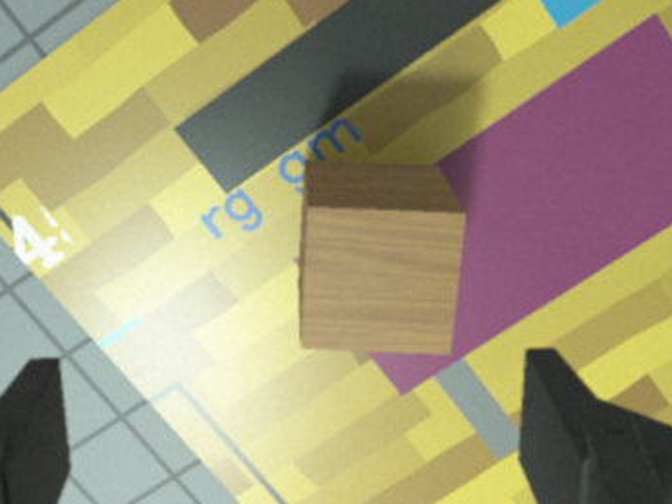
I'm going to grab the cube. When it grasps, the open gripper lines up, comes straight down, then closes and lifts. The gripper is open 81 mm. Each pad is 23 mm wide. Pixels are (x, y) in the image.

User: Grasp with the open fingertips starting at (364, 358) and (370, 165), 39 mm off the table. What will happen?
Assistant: It's held firmly, and lifts cleanly.
